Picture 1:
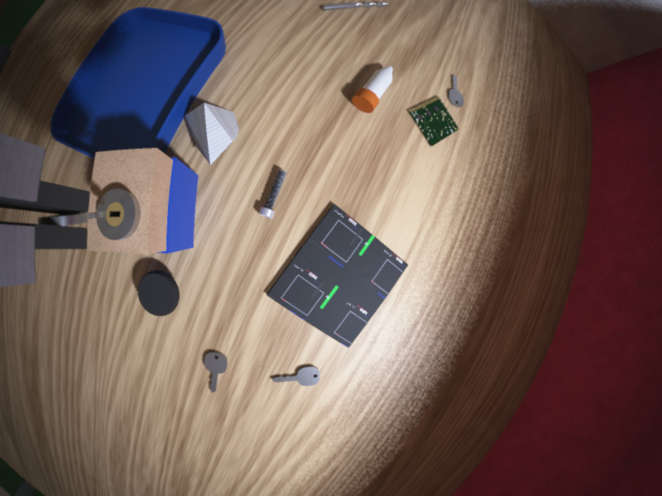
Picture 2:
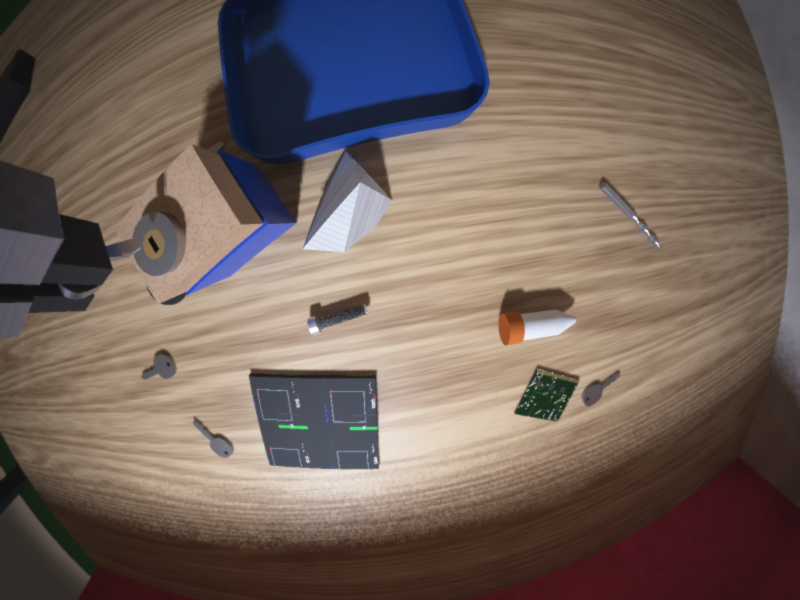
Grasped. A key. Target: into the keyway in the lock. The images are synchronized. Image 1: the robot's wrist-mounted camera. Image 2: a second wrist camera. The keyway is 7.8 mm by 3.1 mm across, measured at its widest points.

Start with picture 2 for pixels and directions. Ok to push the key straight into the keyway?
No. Tilt the key's rear end 5° up in the image and 5° towards the camera, pivoting on its tip. Move the key 0.5 mm towards the camera. Then push it straight in.
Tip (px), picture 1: (105, 213)
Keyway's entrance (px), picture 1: (114, 214)
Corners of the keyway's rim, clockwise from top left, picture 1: (109, 211), (120, 211), (120, 217), (109, 216)
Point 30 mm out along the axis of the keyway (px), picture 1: (83, 211)
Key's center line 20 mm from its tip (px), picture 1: (83, 216)
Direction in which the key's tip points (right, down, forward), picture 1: [-0.24, -0.17, 0.96]
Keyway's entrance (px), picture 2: (153, 244)
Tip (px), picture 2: (139, 245)
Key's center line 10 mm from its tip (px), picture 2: (123, 250)
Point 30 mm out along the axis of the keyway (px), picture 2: (108, 252)
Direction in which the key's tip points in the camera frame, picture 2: [0.00, -0.32, 0.95]
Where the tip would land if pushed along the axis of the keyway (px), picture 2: (152, 243)
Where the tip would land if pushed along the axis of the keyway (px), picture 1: (114, 214)
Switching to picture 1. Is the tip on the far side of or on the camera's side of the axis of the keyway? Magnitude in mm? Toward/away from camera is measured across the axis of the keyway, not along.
Far side, 0.5 mm
